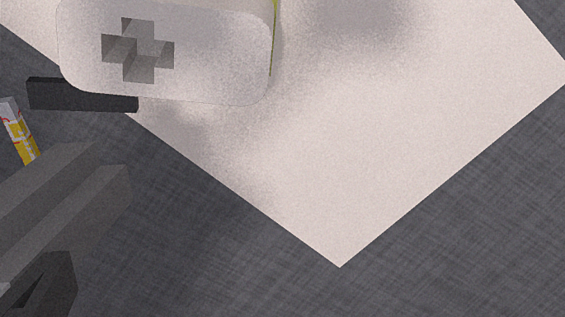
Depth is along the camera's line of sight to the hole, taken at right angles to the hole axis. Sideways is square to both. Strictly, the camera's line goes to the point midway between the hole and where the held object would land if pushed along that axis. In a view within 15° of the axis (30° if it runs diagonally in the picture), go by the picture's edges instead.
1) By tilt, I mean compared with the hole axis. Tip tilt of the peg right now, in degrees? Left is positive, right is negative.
-11°
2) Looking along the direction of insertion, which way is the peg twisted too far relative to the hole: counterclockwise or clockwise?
counterclockwise
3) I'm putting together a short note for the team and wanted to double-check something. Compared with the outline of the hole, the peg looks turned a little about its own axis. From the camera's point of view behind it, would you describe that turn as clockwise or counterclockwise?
Counterclockwise
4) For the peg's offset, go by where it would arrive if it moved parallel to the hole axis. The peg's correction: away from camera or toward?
Toward the camera.
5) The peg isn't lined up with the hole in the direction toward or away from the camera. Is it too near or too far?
Too far
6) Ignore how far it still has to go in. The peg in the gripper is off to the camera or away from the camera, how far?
Away from the camera, 11.8 mm.
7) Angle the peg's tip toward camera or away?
toward
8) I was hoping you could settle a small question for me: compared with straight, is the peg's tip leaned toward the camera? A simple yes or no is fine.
No
